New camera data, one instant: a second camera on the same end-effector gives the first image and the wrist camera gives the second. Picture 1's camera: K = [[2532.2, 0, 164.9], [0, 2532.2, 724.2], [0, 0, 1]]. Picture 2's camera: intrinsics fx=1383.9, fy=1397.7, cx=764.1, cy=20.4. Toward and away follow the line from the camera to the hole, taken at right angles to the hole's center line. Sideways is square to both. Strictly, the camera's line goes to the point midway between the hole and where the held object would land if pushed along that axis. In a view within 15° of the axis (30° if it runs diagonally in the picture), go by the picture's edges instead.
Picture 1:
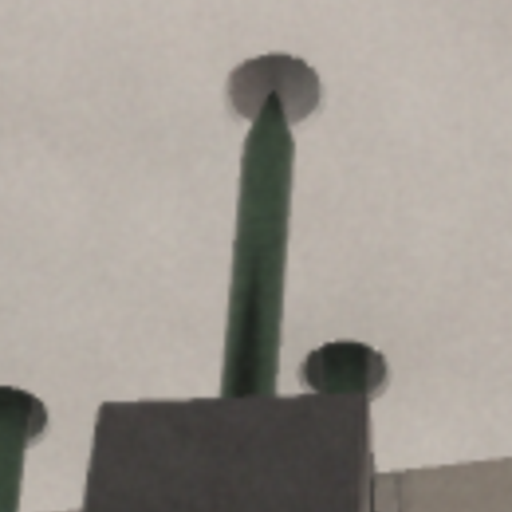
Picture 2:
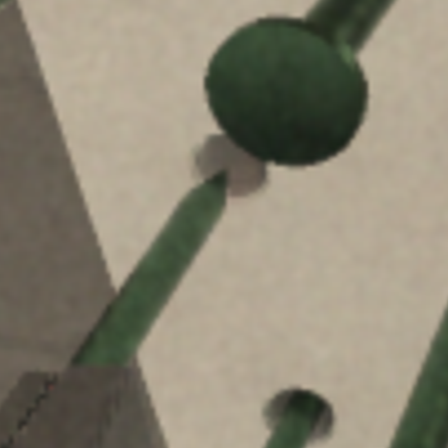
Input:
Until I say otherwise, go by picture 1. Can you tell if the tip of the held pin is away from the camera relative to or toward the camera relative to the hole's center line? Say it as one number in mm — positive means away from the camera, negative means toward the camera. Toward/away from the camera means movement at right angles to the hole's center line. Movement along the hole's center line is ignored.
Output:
0
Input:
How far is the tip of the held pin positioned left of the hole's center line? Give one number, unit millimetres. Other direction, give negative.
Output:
0
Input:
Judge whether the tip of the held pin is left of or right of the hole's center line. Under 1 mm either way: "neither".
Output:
neither
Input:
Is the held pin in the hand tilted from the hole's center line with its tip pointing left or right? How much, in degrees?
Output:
right, 1.5 degrees
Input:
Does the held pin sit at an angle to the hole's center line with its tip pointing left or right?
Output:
right
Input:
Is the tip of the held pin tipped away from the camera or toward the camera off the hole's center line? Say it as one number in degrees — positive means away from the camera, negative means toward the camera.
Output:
-2.1
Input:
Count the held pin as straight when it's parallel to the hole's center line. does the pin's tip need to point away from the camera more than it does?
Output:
yes
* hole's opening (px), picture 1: x=275, y=95
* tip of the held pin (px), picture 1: x=273, y=94
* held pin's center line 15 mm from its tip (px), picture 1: x=259, y=254
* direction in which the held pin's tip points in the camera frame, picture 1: [0.08, -0.81, 0.58]
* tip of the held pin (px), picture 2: x=225, y=171
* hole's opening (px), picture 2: x=229, y=169
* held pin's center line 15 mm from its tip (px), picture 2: x=154, y=279
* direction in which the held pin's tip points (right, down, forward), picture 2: [0.00, -0.43, 0.90]
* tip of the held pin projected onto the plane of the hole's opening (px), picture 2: x=226, y=170
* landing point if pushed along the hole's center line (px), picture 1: x=273, y=92
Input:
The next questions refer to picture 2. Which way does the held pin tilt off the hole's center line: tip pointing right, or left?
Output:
left
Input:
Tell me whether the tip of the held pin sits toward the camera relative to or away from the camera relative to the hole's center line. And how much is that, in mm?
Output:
0 mm
